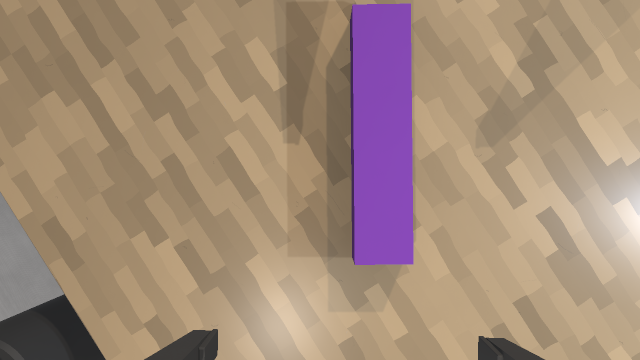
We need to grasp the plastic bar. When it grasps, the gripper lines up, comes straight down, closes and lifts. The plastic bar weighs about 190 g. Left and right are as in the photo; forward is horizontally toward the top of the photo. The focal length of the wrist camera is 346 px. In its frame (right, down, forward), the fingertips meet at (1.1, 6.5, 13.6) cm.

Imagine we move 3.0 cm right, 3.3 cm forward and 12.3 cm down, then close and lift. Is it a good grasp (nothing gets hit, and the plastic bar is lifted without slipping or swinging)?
Yes

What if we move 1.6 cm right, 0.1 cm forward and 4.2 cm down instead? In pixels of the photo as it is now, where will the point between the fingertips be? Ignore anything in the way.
(373, 305)

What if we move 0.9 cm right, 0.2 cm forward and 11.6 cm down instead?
(348, 267)

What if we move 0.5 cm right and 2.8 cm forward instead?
(359, 274)
